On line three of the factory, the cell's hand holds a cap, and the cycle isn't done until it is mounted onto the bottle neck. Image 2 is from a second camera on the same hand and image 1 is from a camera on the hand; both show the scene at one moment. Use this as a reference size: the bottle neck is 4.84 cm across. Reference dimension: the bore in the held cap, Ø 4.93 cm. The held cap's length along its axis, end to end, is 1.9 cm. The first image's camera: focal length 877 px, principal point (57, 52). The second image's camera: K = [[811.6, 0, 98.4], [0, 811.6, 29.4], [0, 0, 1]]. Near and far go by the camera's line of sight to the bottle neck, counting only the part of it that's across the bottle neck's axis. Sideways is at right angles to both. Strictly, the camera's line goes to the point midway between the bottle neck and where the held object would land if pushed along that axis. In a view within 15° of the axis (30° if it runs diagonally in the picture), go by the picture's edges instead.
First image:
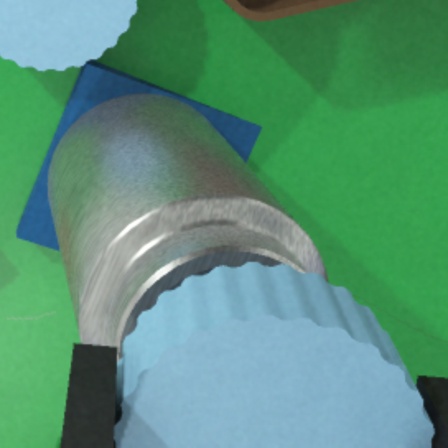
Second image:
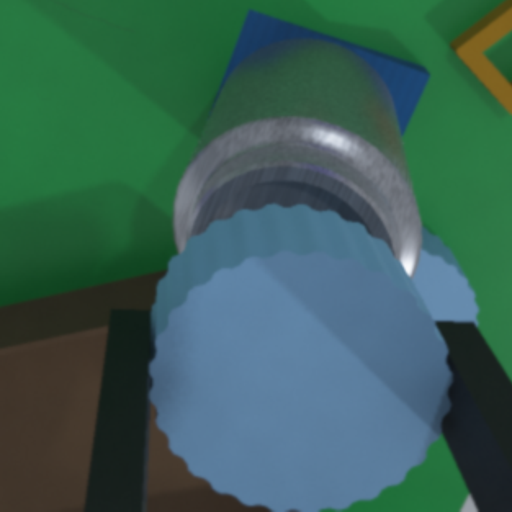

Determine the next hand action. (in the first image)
Tilt the cap's rear end 9° right and 5° away from the camera, pivoting on its leading end. Shift the cap 0.17 cm left and 0.33 cm away from the camera. Then push it straight on.
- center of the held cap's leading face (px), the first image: (256, 393)
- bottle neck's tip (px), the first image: (224, 350)
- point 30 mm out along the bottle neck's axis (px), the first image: (270, 440)
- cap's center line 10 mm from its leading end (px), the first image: (263, 426)
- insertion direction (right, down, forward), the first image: [-0.10, -0.23, 0.97]
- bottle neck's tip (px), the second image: (288, 261)
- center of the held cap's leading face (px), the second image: (283, 326)
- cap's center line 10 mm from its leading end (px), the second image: (290, 356)
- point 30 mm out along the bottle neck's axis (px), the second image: (280, 335)
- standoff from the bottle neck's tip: 2.09 cm
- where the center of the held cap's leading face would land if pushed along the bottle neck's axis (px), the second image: (289, 276)
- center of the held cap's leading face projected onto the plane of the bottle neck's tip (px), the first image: (225, 334)
